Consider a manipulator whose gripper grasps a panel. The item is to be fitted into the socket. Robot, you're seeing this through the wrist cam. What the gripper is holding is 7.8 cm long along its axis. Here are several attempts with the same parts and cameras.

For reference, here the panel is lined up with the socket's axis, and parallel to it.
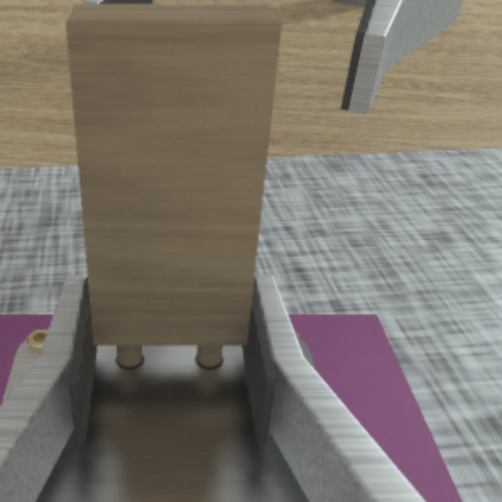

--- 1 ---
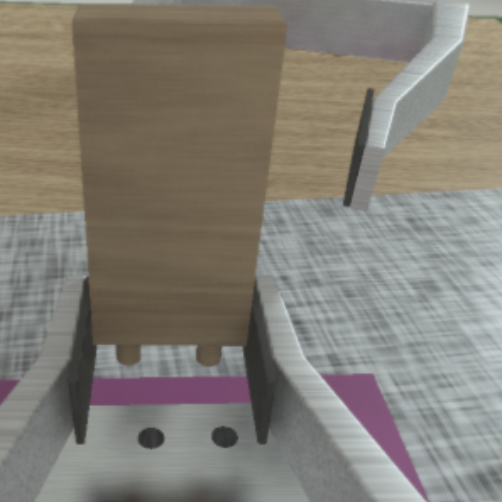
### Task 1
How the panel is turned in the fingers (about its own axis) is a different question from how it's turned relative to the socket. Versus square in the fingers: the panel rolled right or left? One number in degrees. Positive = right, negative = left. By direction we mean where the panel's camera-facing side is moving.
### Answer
0
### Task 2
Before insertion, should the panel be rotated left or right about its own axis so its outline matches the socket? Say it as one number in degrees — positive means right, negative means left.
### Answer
2
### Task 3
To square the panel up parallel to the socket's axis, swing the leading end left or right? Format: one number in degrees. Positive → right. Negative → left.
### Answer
0
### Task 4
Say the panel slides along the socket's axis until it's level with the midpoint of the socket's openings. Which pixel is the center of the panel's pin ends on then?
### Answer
[167, 427]

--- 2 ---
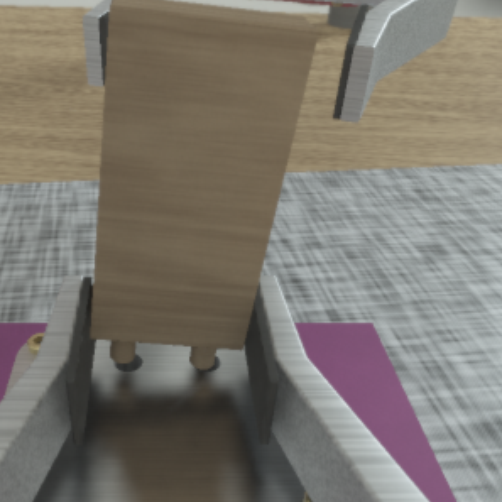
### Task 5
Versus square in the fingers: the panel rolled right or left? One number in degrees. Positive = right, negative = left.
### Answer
1
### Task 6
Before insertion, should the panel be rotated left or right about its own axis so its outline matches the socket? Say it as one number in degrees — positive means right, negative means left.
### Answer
-1
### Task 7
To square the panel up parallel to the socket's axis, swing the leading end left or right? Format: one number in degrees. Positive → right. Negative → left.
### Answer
6
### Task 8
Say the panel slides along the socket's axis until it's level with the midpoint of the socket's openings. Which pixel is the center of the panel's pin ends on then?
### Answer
[161, 367]

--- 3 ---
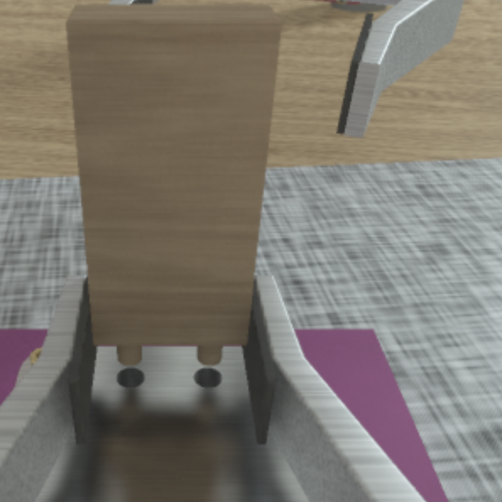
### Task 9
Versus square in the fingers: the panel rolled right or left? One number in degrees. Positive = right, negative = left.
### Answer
0
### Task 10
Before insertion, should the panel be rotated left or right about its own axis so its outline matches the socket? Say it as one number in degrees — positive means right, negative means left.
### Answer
0
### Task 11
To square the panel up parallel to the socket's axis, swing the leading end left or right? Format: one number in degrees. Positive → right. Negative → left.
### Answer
0
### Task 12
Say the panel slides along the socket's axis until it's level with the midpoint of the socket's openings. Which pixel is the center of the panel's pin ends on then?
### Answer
[169, 377]

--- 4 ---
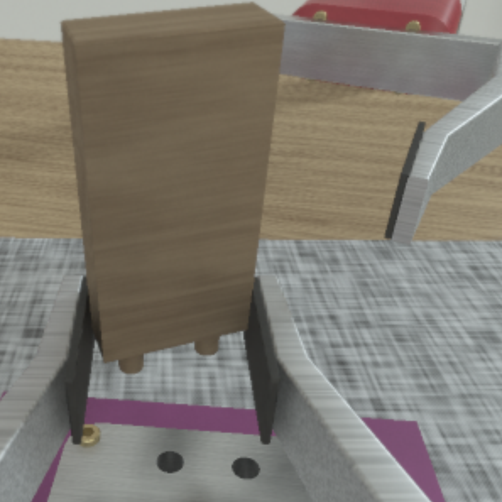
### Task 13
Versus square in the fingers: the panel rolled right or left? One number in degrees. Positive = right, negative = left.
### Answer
18
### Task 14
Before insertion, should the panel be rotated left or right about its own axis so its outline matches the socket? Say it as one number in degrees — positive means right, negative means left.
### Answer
-23
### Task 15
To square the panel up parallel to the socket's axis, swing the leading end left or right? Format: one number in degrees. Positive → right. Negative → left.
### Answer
0
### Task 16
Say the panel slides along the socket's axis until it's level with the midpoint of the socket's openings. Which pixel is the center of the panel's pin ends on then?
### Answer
[168, 437]

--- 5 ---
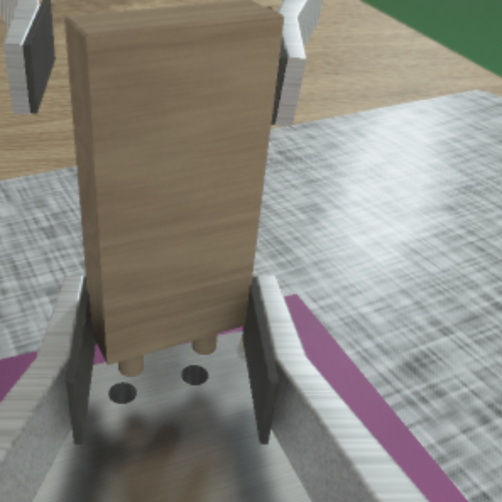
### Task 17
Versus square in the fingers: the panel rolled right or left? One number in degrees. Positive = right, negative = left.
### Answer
23
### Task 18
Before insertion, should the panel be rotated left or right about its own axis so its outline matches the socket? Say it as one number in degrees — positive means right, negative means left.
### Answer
-4
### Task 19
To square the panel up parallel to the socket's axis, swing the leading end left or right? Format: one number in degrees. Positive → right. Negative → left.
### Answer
0
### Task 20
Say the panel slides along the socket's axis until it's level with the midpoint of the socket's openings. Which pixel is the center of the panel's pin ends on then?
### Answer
[167, 384]

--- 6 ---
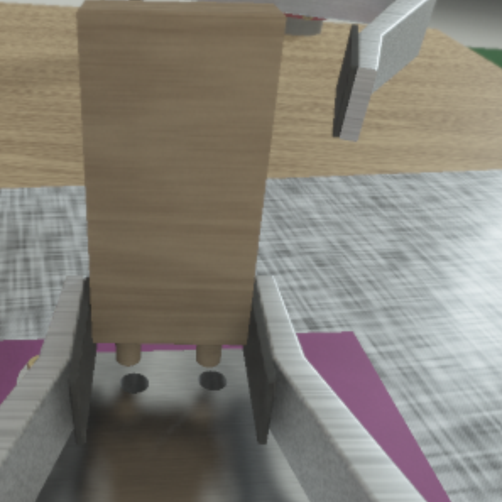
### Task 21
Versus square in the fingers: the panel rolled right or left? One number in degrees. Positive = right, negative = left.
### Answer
0
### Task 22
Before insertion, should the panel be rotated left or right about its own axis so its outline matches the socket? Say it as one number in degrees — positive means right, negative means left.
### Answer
6
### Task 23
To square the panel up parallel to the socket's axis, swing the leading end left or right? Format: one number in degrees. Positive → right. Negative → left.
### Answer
-2
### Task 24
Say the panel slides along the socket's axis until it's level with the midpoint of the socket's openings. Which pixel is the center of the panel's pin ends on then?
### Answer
[166, 376]

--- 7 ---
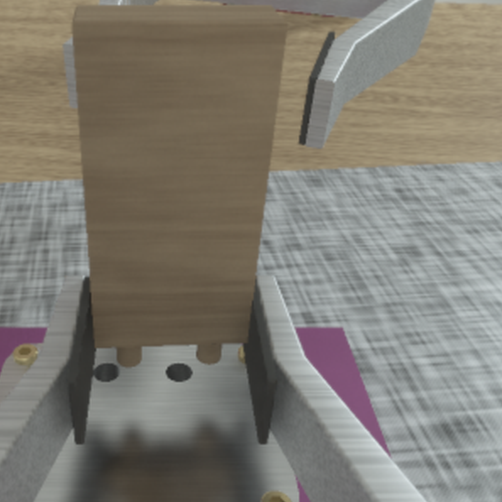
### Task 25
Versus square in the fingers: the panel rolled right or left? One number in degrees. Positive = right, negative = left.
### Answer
3
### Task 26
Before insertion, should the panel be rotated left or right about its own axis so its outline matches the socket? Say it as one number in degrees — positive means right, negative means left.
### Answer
-3
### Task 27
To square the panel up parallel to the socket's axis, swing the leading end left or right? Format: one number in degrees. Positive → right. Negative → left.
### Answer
1
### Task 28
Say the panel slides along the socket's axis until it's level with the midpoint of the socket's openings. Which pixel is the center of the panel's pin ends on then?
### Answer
[168, 395]
